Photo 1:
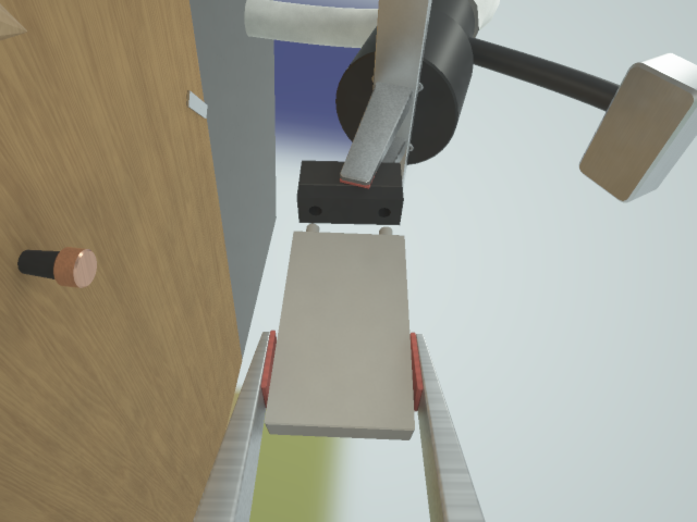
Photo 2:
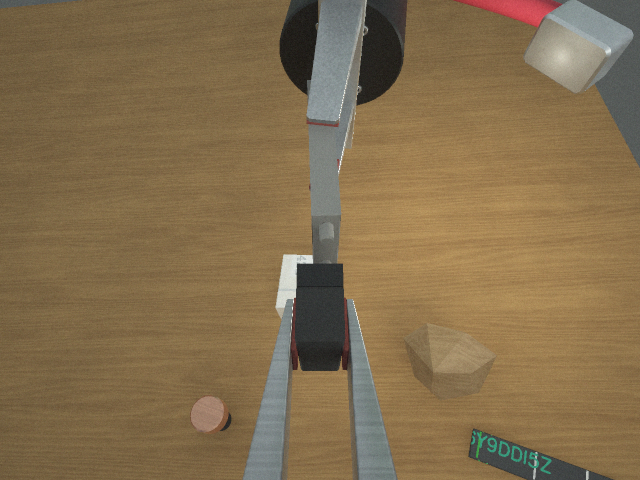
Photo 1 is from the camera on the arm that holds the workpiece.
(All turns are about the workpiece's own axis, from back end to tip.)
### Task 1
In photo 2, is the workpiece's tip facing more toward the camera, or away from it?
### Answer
Toward
